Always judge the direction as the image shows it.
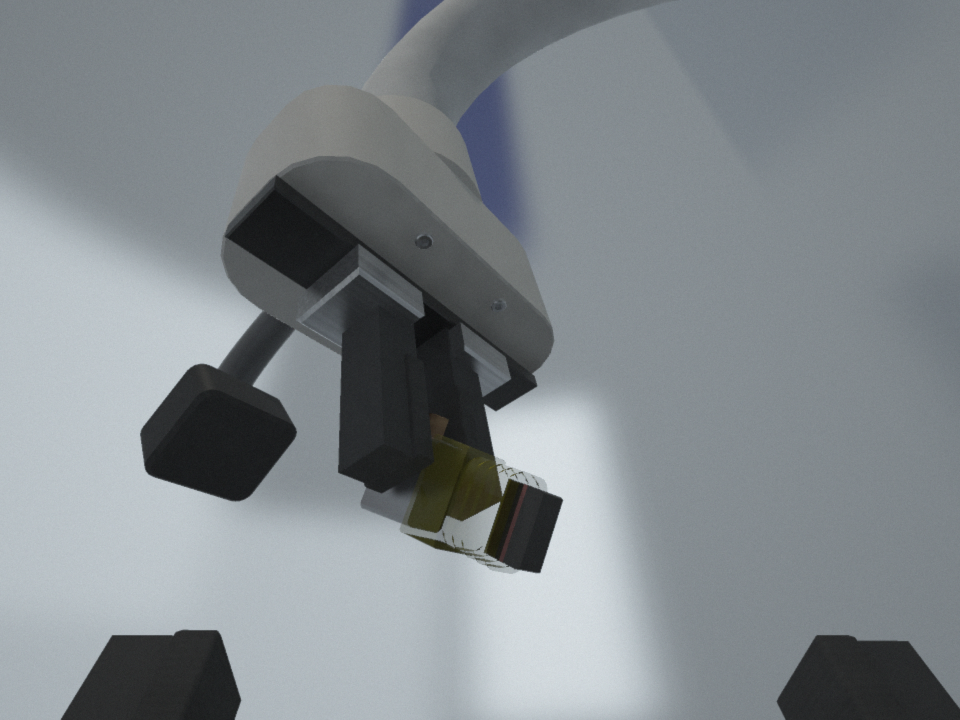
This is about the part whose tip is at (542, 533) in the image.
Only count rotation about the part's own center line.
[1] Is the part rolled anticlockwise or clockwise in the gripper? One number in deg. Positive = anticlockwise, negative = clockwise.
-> +5
